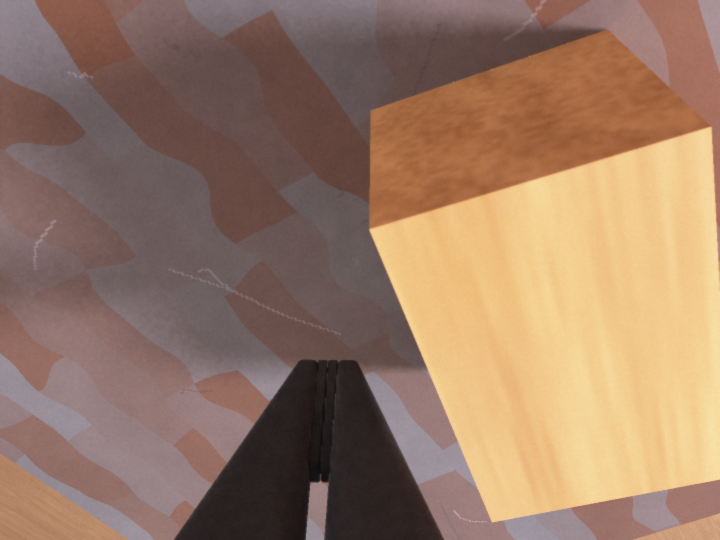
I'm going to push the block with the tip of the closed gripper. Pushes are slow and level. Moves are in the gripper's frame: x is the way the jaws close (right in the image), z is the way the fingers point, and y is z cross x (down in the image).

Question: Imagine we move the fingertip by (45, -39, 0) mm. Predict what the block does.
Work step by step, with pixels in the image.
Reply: The push goes from (328, 368) to (543, 231).
In the image, it goes mostly right.
The center of mass is at (546, 290). Projected to the push's height, it's at (553, 311).
The push's line passes above the center of mass.
Pushing right, above the center of mass, turns it clockwise.
Answer: It slides, and turns clockwise by about 40° (seen from above).

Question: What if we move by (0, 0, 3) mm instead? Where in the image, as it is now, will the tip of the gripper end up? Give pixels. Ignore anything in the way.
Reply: (329, 360)

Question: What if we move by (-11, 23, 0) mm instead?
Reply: (290, 433)

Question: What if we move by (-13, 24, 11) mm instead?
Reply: (287, 401)

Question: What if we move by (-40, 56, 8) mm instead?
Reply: (203, 481)
